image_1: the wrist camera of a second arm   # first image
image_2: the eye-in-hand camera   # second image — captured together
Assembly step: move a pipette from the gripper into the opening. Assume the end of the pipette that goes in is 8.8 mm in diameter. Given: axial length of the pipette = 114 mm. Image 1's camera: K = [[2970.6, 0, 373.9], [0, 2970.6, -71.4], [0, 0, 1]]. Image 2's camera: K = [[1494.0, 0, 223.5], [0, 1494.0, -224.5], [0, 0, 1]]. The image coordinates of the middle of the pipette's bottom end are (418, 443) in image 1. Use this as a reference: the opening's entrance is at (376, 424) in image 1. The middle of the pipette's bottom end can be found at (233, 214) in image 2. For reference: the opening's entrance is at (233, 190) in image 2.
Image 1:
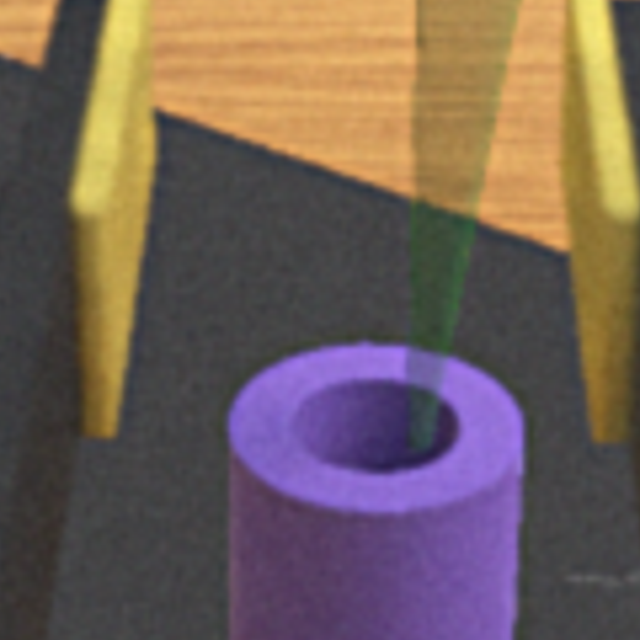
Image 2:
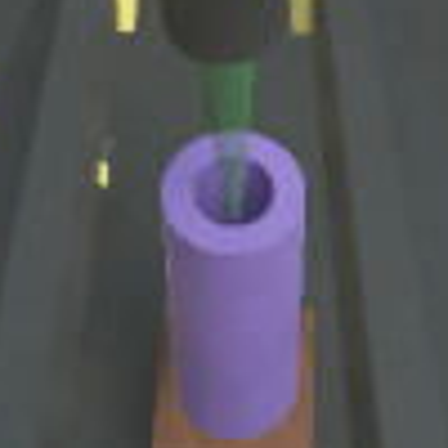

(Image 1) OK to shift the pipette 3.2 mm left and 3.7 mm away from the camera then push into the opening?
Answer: No. Swing the pipette's back end 3 deg left and 5 deg away from the camera, pivoting on its bottom. Then make that move, and push it straight in.
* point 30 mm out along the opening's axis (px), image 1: (386, 75)
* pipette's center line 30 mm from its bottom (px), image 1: (455, 111)
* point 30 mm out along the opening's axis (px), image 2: (231, 67)
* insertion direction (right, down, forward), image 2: [0.01, 0.77, 0.64]
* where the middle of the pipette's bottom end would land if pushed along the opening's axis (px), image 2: (233, 218)
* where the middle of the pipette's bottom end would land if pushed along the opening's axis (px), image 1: (417, 454)
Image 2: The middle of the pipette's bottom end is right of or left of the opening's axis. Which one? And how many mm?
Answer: 0.0 mm
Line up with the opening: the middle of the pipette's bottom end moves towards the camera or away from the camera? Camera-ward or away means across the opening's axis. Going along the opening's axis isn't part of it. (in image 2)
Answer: away
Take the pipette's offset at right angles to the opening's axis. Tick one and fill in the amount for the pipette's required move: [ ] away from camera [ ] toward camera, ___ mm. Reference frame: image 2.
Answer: Away from camera, 4.9 mm
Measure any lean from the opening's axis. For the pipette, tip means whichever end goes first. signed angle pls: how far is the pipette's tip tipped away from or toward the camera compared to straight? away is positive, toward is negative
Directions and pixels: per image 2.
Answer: +6°
